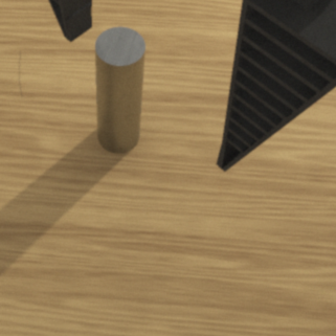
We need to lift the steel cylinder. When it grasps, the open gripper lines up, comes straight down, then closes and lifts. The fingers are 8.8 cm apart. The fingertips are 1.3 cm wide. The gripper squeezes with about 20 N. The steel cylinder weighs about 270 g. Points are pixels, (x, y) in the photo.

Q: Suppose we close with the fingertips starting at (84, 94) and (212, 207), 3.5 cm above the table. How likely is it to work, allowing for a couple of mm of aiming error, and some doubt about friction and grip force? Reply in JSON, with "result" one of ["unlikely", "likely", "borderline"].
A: {"result": "borderline"}
